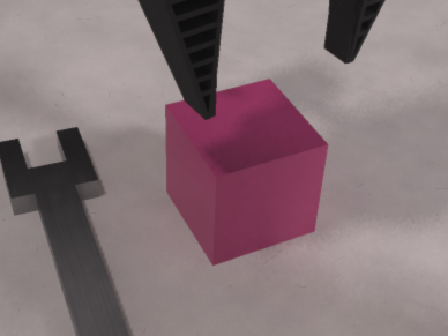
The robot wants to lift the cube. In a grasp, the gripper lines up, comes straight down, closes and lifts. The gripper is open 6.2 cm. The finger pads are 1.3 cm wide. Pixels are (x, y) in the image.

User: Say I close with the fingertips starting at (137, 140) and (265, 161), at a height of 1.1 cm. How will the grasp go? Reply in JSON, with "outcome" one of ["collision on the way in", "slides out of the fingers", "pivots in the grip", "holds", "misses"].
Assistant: {"outcome": "collision on the way in"}
